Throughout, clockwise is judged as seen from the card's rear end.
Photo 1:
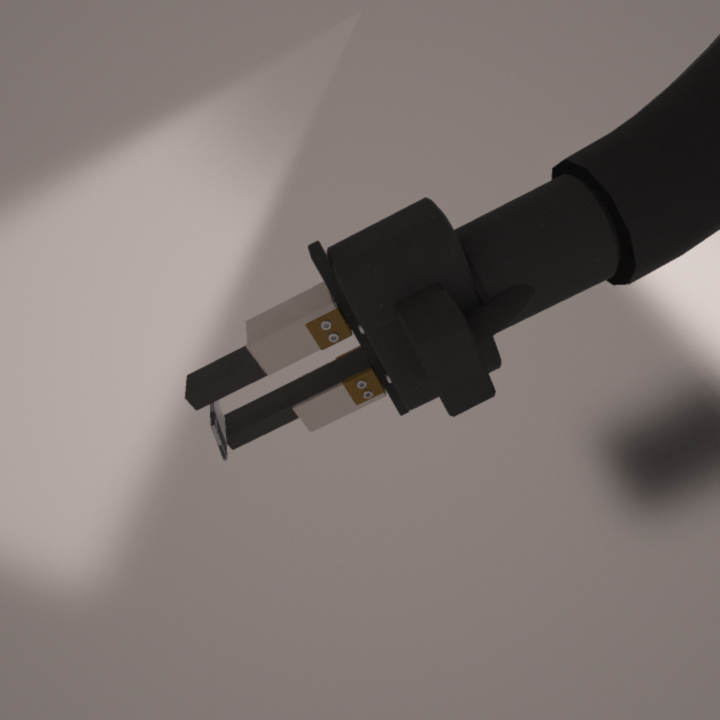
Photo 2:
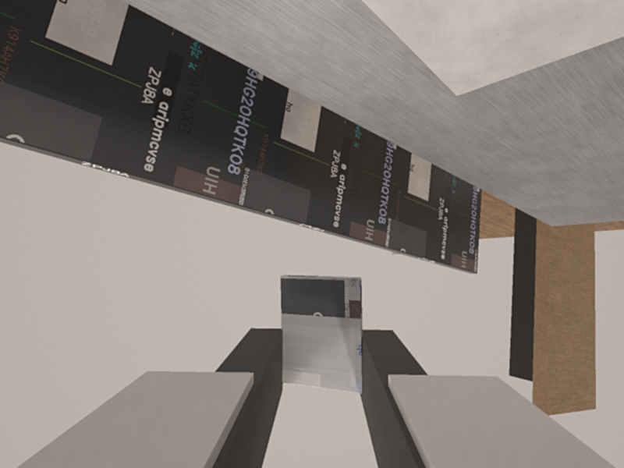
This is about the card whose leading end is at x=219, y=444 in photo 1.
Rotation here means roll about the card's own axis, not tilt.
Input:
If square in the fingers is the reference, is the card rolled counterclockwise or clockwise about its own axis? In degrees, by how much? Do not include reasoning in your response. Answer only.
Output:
counterclockwise, 18 degrees
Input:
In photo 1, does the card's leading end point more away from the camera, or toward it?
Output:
toward
